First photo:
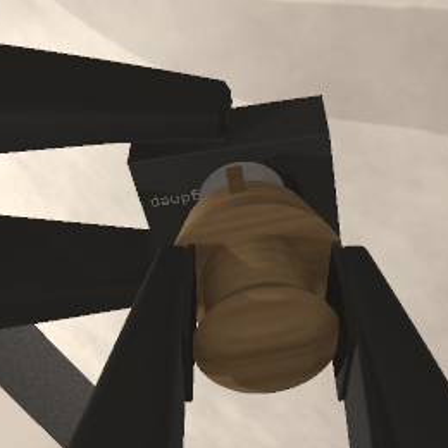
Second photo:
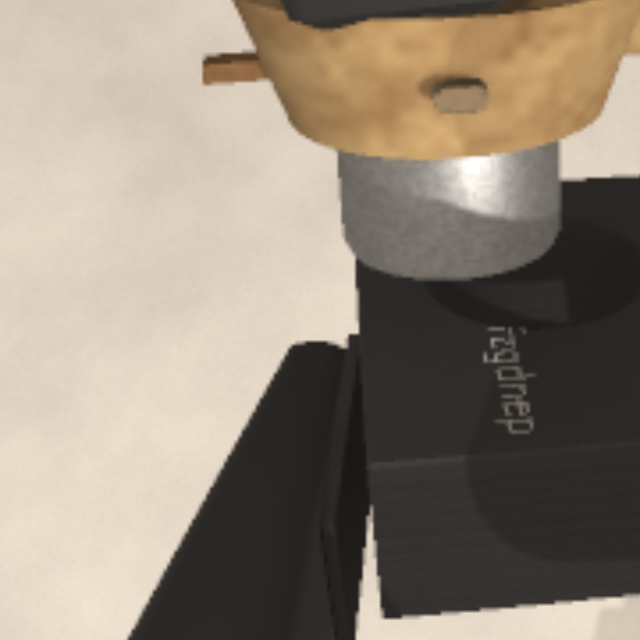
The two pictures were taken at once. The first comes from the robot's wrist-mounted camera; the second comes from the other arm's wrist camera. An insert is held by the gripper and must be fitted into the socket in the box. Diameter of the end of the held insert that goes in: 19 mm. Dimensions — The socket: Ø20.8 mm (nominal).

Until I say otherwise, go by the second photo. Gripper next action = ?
Tilt the insert's tail end 5 degrees toward the camera, pivoting on its leading end. Shift the insert 7 mm right and 4 mm away from the camera. Then slide it straight in.

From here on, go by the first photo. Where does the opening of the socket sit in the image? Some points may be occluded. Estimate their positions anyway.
[259, 202]

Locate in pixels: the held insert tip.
[241, 194]

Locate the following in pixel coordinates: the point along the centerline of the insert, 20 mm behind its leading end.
[252, 258]

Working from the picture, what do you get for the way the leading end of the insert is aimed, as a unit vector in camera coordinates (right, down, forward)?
[-0.09, -0.66, 0.74]

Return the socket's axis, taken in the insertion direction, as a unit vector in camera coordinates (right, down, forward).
[0.01, -0.67, 0.74]

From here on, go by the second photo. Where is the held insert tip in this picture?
[451, 235]

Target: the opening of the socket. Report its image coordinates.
[535, 268]

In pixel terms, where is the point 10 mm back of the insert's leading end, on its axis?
[447, 128]

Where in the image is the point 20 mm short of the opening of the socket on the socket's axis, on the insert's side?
[533, 66]

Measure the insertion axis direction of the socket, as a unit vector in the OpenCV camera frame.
[0.01, 0.84, 0.54]

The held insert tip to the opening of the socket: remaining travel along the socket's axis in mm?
6 mm

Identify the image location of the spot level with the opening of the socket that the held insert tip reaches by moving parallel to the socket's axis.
[454, 291]

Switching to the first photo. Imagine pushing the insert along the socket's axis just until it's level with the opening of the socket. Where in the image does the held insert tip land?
[241, 178]

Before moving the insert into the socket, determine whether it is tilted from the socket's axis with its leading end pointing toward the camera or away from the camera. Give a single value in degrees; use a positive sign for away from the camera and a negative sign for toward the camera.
0
